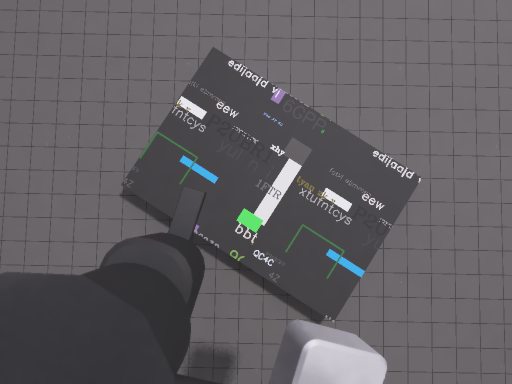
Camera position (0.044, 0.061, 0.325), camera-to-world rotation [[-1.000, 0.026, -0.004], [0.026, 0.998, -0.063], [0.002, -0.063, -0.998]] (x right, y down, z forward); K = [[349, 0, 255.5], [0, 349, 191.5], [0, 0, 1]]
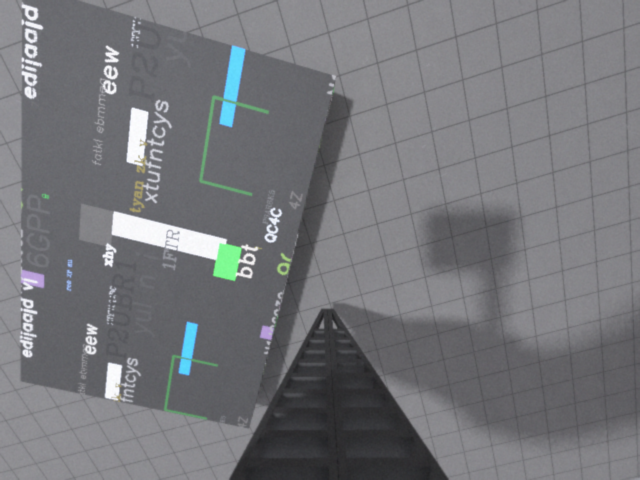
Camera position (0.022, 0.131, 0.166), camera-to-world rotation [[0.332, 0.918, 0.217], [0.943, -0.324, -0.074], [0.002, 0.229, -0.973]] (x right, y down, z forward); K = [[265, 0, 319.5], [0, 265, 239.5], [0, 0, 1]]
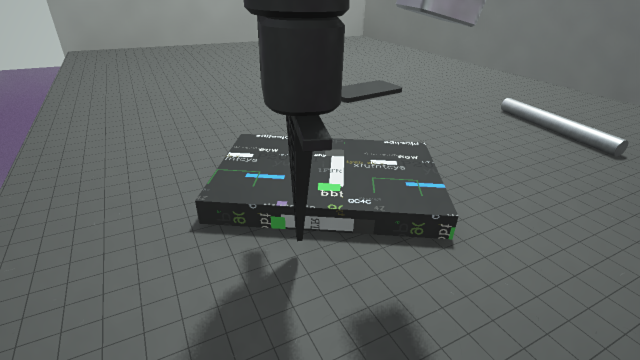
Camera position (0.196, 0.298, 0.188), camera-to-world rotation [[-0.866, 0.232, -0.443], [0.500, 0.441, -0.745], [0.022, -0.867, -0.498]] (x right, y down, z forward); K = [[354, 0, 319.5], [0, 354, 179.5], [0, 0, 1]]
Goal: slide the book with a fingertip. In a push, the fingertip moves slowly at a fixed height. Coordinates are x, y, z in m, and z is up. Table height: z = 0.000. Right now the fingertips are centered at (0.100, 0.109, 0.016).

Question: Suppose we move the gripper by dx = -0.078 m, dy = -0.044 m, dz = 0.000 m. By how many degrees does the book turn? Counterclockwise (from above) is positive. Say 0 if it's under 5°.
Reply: 18
